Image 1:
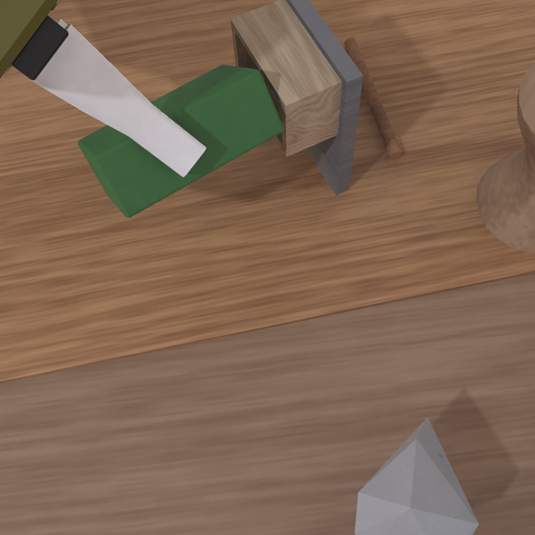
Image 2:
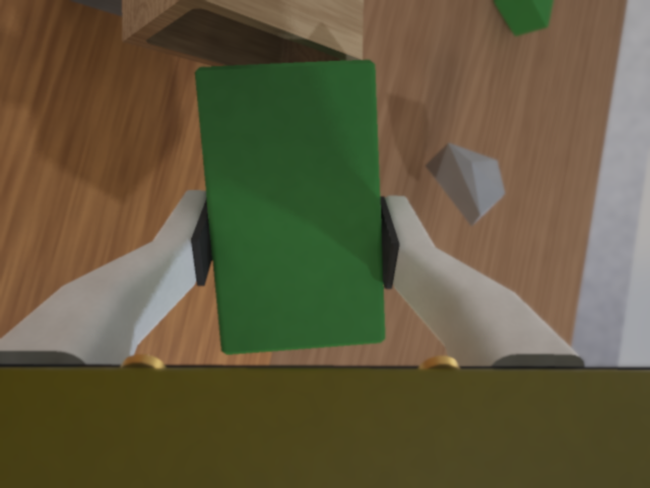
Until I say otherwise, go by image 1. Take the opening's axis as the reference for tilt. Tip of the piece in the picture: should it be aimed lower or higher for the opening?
lower
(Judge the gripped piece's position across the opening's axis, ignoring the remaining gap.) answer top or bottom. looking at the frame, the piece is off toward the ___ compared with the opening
bottom
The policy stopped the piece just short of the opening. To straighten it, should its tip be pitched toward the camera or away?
Its tip should be pitched toward the camera.
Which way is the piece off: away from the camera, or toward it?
toward
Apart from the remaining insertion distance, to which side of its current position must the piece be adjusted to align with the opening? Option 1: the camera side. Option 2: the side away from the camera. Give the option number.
2
